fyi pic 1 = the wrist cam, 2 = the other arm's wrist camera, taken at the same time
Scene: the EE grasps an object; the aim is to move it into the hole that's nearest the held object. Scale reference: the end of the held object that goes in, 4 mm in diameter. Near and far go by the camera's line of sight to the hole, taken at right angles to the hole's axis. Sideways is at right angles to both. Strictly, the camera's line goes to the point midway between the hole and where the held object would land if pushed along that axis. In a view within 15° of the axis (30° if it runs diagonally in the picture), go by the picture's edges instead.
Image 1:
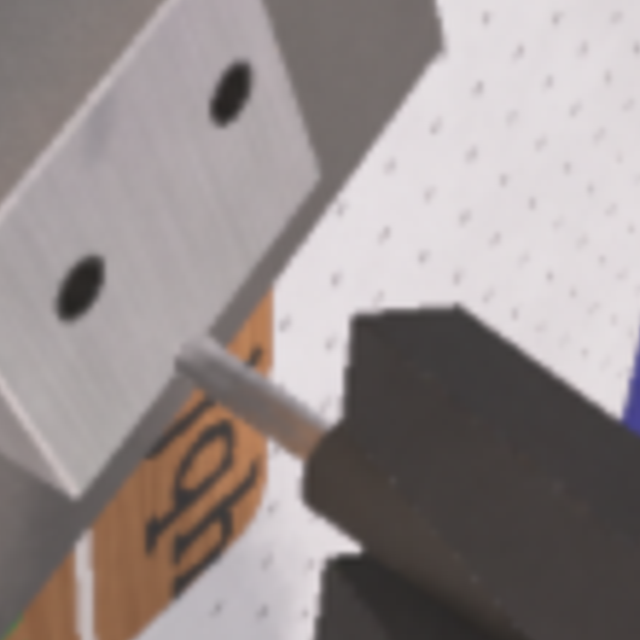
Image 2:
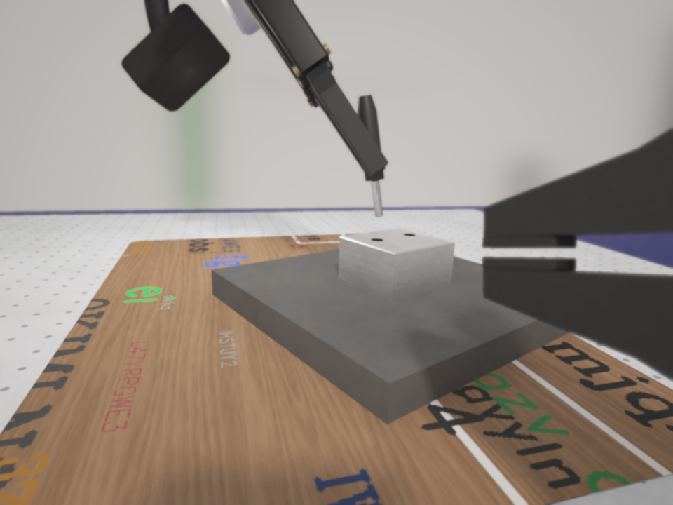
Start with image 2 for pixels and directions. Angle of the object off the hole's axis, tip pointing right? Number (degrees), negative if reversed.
10

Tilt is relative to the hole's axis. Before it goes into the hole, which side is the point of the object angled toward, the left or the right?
It's angled toward the right.
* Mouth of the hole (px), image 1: (80, 288)
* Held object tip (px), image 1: (187, 352)
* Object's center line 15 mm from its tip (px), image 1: (314, 440)
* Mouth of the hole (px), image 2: (377, 239)
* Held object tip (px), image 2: (379, 216)
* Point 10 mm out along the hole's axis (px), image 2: (378, 220)
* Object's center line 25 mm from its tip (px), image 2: (373, 164)
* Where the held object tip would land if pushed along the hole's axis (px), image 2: (377, 240)
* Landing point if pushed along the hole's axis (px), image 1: (81, 294)
